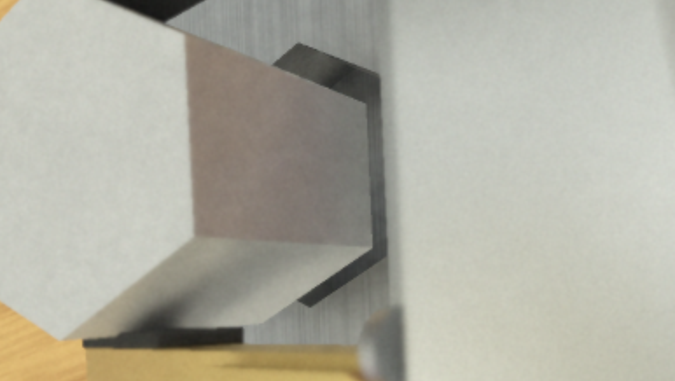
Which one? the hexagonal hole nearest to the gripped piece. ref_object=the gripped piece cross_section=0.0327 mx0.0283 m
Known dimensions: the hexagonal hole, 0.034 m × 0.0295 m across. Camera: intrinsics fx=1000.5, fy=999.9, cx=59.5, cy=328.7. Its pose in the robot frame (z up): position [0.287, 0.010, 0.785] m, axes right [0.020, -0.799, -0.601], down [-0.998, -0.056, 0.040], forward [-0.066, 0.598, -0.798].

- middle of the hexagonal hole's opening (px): (304, 175)
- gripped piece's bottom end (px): (255, 190)
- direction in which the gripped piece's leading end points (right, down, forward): [0.60, -0.04, 0.80]
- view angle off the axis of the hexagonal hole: 23.9°
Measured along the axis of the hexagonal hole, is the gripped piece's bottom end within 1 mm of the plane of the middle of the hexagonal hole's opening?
no
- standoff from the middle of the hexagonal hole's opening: 9.1 mm
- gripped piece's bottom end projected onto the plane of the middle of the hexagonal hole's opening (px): (286, 195)
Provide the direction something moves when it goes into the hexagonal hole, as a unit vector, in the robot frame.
[0.00, 0.00, -1.00]
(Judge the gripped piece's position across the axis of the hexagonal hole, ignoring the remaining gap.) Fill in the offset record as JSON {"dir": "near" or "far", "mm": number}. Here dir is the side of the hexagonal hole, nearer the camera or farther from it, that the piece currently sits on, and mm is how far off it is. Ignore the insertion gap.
{"dir": "far", "mm": 1.7}
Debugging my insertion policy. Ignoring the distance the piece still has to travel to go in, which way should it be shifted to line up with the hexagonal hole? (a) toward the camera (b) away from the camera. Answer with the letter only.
a
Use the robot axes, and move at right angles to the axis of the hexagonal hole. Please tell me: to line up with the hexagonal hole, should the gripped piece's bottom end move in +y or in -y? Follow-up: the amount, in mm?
-y, 2.3 mm
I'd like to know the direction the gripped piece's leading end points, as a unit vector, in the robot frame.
[0.00, 0.00, -1.00]
